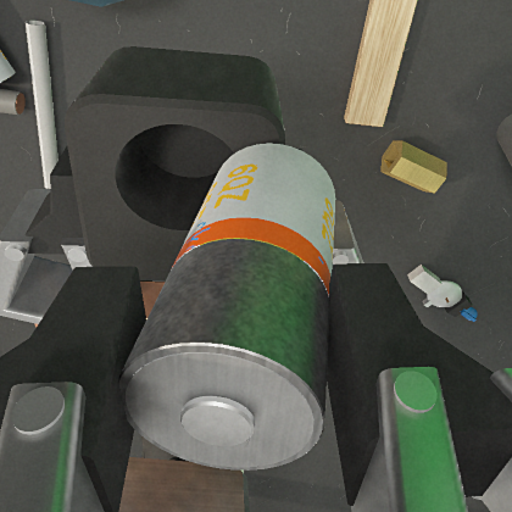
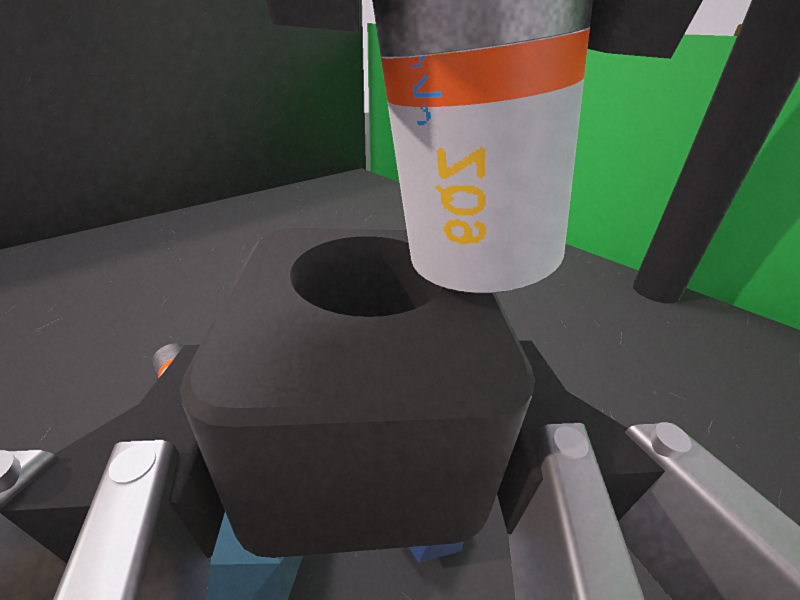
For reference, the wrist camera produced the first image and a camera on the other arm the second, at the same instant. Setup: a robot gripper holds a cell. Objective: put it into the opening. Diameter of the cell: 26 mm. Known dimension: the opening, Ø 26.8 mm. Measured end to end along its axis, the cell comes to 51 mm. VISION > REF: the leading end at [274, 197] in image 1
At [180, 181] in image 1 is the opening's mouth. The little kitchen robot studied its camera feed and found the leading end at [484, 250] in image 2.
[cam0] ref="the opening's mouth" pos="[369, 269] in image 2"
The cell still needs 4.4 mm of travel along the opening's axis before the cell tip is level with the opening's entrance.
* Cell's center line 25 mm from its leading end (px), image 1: [254, 277]
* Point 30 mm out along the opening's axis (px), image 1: [160, 279]
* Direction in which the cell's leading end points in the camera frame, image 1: [0.09, -0.53, 0.84]
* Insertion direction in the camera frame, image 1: [-0.10, -0.55, 0.83]
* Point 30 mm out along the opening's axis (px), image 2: [370, 75]
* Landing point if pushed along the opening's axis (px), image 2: [480, 272]
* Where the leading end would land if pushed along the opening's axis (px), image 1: [273, 186]
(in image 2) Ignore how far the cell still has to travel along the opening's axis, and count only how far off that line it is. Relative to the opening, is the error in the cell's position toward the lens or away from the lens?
Away from the lens
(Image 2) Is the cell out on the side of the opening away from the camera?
Yes
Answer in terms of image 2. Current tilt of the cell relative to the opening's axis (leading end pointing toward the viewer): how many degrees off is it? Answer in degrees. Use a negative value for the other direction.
-2
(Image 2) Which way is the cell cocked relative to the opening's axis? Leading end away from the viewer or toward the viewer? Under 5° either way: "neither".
neither
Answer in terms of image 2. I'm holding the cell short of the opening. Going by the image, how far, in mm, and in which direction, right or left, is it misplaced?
19.8 mm, right
